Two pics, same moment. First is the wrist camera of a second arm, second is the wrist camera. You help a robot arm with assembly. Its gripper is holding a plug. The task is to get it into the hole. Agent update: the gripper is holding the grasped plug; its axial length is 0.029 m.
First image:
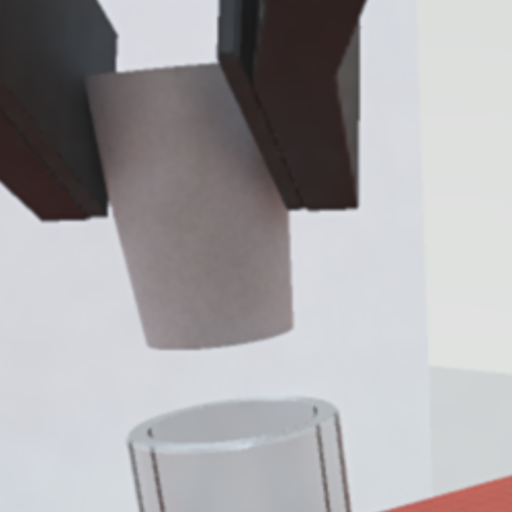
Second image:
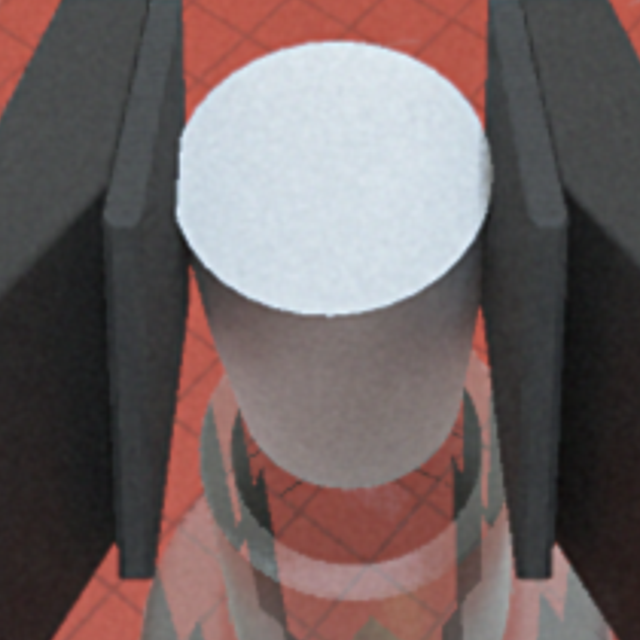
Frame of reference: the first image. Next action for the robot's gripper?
It's lined up and straight, so guide it straight in.
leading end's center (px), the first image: (220, 335)
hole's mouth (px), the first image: (233, 420)
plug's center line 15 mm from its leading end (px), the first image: (200, 200)
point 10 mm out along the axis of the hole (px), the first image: (220, 335)
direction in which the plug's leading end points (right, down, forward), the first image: [0.09, 0.95, 0.31]
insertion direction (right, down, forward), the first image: [0.09, 0.95, 0.31]
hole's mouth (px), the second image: (356, 443)
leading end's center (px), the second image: (350, 382)
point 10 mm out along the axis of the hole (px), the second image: (350, 383)
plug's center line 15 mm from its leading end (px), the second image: (341, 280)
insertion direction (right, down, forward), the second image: [0.05, 0.64, 0.77]
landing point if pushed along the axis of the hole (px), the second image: (356, 442)
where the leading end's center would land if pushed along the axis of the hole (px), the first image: (233, 420)
